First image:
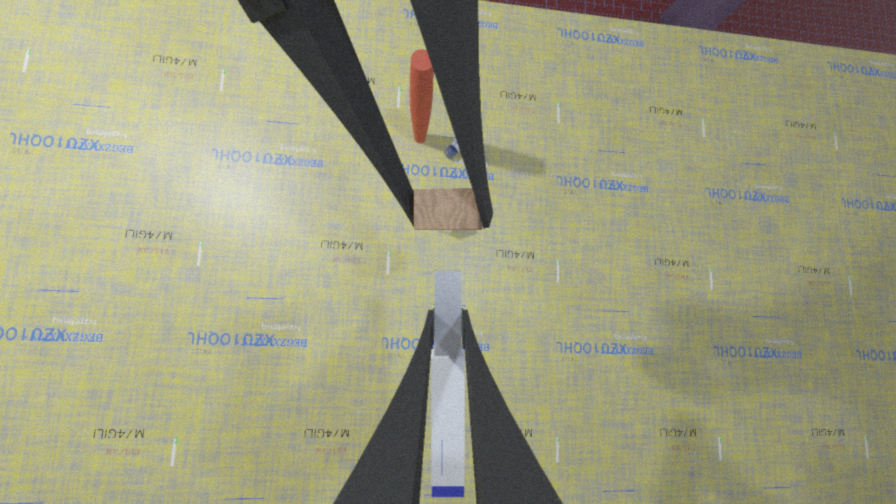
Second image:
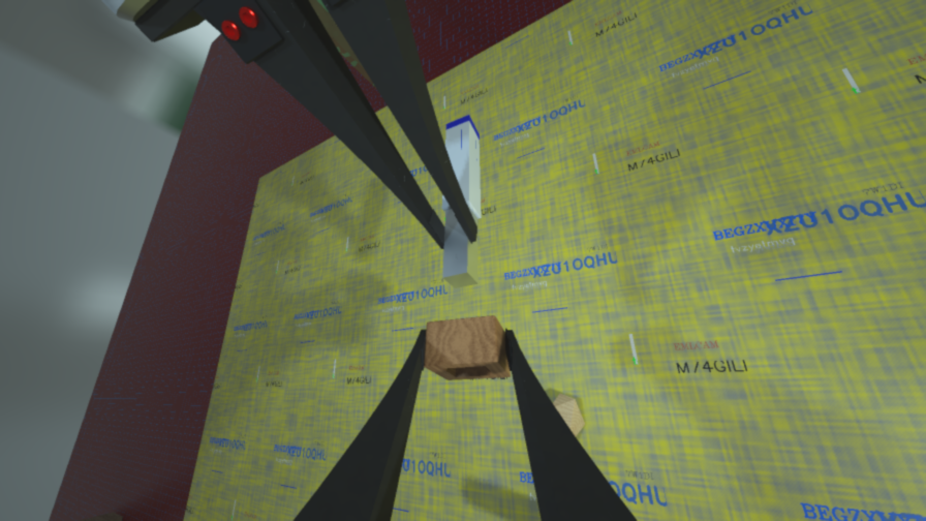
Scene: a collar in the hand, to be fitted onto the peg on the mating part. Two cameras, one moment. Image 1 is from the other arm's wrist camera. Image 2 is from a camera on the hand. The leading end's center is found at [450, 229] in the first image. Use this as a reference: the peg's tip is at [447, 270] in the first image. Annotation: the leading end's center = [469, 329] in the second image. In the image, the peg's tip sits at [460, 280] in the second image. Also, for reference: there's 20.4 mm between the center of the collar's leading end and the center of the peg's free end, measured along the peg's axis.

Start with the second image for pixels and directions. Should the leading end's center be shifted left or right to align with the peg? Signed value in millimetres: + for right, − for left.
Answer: -4.4

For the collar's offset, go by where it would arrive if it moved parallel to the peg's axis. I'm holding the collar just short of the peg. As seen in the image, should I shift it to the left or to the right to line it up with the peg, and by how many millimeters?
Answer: To the left, 4.4 mm

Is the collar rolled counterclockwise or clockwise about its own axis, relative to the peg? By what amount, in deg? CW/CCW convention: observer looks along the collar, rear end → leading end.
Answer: 8 degrees clockwise

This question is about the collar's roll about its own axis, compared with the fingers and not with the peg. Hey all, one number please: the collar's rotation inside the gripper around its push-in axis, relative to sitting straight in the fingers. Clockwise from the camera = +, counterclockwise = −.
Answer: -17°

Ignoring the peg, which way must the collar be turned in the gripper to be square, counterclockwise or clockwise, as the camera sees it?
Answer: It must be turned clockwise in the gripper.

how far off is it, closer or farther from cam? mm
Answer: farther, 12.8 mm

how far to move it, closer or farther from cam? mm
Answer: closer, 12.8 mm

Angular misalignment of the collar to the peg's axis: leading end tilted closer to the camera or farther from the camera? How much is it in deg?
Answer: 0 degrees

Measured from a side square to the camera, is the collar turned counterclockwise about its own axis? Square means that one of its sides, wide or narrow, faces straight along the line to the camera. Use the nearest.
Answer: Yes
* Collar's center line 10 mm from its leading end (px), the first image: [450, 211]
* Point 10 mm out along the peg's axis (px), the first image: [447, 250]
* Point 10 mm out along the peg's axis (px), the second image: [460, 299]
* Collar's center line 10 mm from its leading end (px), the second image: [469, 350]
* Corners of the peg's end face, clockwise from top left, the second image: [442, 277], [467, 272], [478, 283], [454, 288]
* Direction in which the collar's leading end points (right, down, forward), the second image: [0.01, -0.86, 0.51]
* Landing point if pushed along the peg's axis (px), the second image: [469, 292]
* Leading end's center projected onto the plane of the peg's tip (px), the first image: [450, 267]
